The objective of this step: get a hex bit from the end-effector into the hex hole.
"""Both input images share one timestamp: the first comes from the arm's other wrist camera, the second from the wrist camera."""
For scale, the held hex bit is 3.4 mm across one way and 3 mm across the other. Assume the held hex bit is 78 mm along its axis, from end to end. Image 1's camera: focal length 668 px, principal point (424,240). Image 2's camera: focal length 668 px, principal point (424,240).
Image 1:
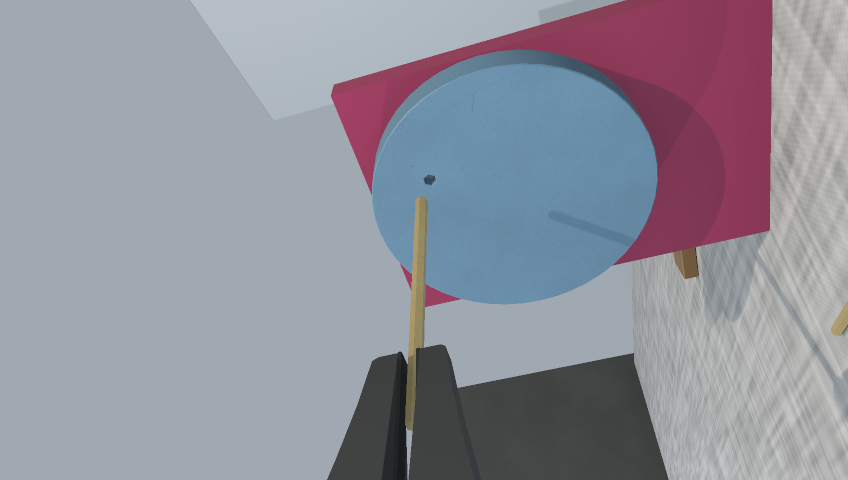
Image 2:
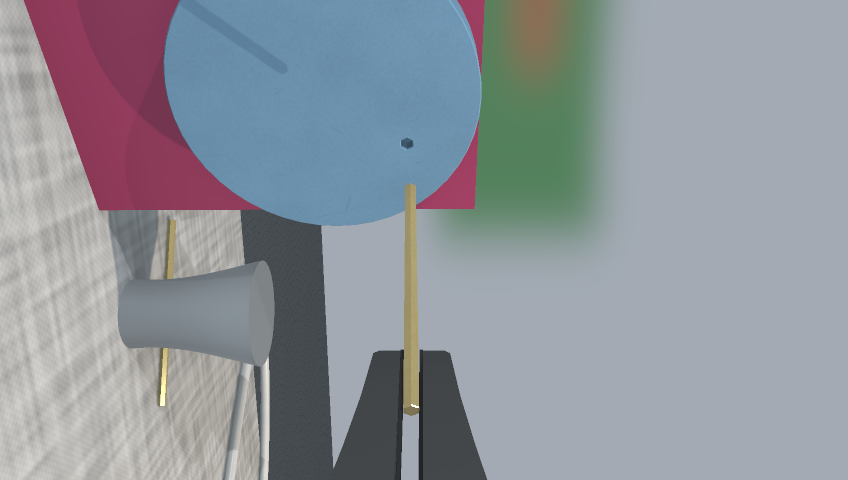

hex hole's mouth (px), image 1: (430,180)
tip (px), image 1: (421,200)
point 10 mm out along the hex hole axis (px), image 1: (430,197)
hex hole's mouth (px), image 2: (406,143)
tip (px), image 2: (410,187)
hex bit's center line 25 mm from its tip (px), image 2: (410,241)
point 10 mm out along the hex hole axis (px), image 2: (406,160)
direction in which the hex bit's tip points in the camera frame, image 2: [-0.02, -0.60, 0.80]
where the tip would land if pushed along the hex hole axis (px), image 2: (411,157)
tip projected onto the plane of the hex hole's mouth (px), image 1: (421,169)

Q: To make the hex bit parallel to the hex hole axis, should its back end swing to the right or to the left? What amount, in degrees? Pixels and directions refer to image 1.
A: 1° right

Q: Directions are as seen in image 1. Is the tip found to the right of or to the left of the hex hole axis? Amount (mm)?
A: 2.6 mm left

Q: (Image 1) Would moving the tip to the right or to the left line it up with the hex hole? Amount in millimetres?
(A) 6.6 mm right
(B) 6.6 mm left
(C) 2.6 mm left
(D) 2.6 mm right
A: D

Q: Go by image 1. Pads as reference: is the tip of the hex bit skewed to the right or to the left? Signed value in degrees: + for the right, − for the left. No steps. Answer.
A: 1

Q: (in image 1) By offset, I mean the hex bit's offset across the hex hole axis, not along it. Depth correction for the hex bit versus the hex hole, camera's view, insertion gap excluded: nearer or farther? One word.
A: farther

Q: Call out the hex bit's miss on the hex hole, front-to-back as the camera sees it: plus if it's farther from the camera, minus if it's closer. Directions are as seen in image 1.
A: -3.9 mm

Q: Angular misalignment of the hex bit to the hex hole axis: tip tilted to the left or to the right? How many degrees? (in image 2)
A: 1° left

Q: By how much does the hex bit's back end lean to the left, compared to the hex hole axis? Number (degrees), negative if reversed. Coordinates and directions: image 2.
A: -1

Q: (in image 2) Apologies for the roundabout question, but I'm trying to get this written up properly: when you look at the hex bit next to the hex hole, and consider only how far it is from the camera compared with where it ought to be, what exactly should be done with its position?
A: Move it closer to the camera
